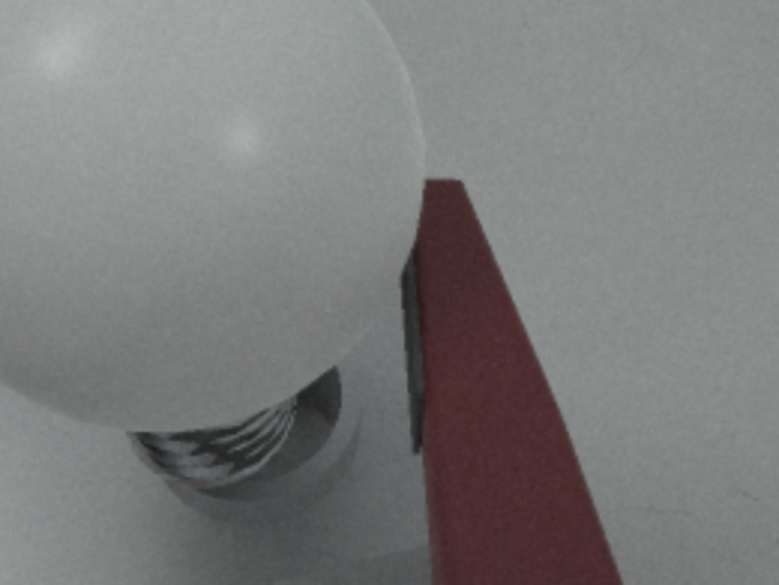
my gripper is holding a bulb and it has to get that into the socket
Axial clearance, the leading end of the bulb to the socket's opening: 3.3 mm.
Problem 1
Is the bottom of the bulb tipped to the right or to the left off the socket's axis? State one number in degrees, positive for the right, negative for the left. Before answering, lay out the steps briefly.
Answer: Bottom at (209, 406)
50 mm back along its center line: (173, 210)
If it were straight, that would be at (166, 203)
The difference has a component of 5.6 px to the right
At about 9.02 px/mm, that's 5.6 / 9.02 = 0.6 mm
Its tail end leans asin(0.6 / 50) = 1° that way, so its bottom points to the left
=> -1
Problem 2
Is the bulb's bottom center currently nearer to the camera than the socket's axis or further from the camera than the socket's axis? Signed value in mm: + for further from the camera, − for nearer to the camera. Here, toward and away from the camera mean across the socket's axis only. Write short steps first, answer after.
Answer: Bottom at (209, 406), socket at (251, 395)
Gap along the axis ≈ 3.3 mm
Pushed straight in, it lands at (212, 416)
Its miss has a component of 12.9 px nearer to the camera
Scale that way ≈ 6.17 px/mm
Offset = 12.9 / 6.17 = 2.1 mm
=> -2.1
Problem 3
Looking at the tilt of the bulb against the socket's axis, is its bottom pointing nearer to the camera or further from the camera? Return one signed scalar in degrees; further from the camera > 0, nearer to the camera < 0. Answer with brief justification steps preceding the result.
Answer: Bottom at (209, 406)
50 mm back along its center line: (173, 210)
If it were straight, that would be at (166, 203)
The difference has a component of 8.2 px nearer to the camera
At about 7.19 px/mm, that's 8.2 / 7.19 = 1.1 mm
Its tail end leans asin(1.1 / 50) = 1° that way, so its bottom points further from the camera
=> +1
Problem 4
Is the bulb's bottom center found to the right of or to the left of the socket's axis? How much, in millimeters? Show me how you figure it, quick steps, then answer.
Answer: Bottom at (209, 406), socket at (251, 395)
Gap along the axis ≈ 3.3 mm
Pushed straight in, it lands at (212, 416)
Its miss has a component of 42.3 px to the left
Scale that way ≈ 6.82 px/mm
Offset = 42.3 / 6.82 = 6.2 mm
=> Left, 6.2 mm
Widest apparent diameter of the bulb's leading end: 164 px
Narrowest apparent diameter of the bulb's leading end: 148 px
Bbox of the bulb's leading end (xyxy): [128, 334, 290, 484]
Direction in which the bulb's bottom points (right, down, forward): [0.00, 0.61, 0.79]
